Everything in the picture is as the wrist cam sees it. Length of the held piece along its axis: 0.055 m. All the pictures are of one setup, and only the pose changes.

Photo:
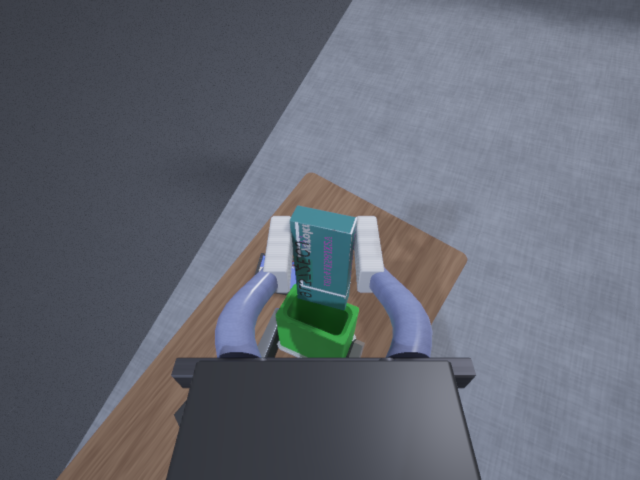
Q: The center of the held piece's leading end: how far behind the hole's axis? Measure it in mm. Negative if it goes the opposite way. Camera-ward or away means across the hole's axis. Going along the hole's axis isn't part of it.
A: 5.1
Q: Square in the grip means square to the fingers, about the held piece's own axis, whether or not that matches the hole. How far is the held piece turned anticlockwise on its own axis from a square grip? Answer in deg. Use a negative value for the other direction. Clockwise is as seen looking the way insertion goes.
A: -17
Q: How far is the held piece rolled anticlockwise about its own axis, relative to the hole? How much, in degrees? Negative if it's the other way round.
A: 7
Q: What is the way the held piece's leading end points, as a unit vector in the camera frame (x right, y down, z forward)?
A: [0.00, 0.67, 0.75]

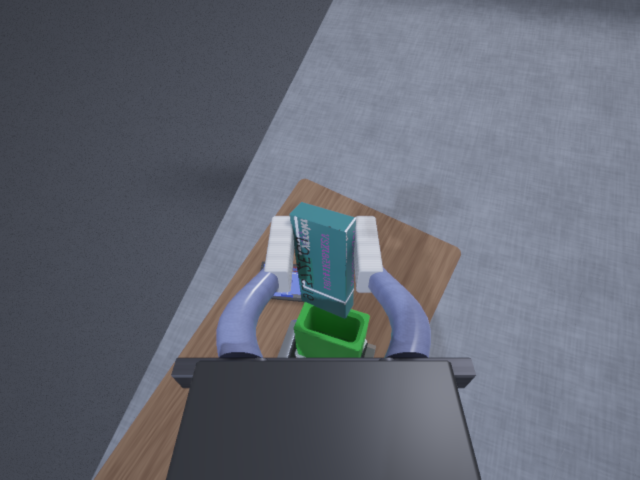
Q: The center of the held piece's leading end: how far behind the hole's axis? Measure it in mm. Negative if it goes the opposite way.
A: -2.0
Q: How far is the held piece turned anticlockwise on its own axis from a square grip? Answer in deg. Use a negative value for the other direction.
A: -28
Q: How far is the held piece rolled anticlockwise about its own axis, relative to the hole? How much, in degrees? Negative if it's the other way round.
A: -9
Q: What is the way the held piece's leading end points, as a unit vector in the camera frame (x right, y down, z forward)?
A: [0.04, 0.73, 0.68]
